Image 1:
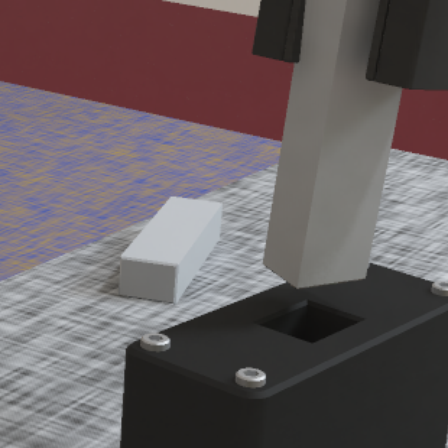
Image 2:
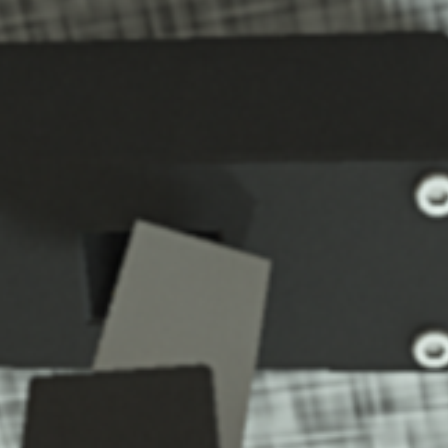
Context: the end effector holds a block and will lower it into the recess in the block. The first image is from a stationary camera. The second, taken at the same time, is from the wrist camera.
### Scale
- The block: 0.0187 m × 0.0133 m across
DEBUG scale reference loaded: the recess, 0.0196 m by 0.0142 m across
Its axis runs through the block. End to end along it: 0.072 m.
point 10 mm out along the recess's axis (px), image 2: [142, 313]
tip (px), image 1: [313, 273]
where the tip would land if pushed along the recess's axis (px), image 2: [197, 249]
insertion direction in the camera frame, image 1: [-0.08, 0.92, 0.38]
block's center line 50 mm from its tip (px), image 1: [352, 52]
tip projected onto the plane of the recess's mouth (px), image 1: [309, 307]

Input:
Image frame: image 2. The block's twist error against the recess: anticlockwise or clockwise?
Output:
The twist error is clockwise.

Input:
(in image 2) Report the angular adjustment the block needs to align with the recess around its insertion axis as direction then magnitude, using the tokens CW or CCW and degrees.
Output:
CCW 20

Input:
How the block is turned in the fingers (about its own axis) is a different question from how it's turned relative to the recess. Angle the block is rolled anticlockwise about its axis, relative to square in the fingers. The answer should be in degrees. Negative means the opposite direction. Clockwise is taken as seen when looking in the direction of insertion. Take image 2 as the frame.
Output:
-20
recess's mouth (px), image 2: [152, 278]
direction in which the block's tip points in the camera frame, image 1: [-0.13, 0.89, 0.44]
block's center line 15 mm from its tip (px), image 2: [176, 341]
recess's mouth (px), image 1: [309, 320]

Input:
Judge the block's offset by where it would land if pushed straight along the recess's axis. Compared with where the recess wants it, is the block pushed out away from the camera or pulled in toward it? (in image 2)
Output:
Pulled in

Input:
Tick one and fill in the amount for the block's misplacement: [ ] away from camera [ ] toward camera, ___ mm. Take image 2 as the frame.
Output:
Toward camera, 6.3 mm
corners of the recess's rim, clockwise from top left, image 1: [256, 322], [307, 301], [361, 318], [311, 341]

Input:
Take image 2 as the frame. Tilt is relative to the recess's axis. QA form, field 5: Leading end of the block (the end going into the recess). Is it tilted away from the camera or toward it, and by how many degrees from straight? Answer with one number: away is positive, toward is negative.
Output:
-5°

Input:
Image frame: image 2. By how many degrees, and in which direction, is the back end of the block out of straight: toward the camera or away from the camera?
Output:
5°, away from the camera

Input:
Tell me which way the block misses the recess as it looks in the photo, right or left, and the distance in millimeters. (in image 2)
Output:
Right, 5.3 millimeters
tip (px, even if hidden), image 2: [191, 277]
